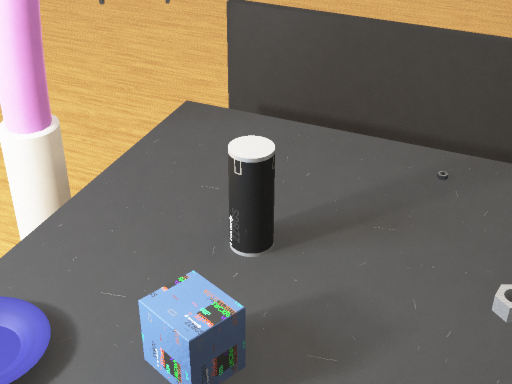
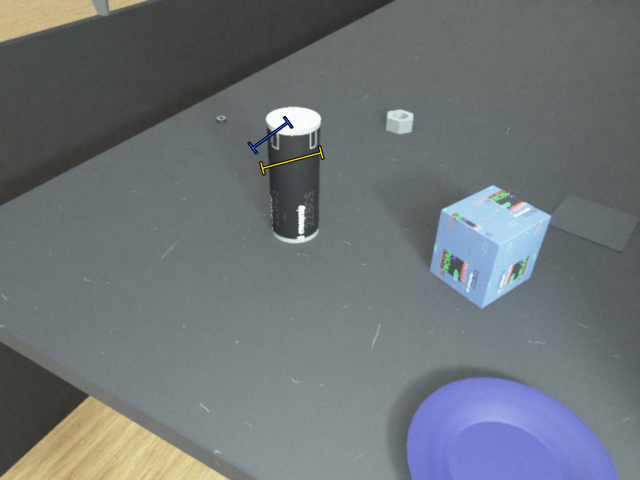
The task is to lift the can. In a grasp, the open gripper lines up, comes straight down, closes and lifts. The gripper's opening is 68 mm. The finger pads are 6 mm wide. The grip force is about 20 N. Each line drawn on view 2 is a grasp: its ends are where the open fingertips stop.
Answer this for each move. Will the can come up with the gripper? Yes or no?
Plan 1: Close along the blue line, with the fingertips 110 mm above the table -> No
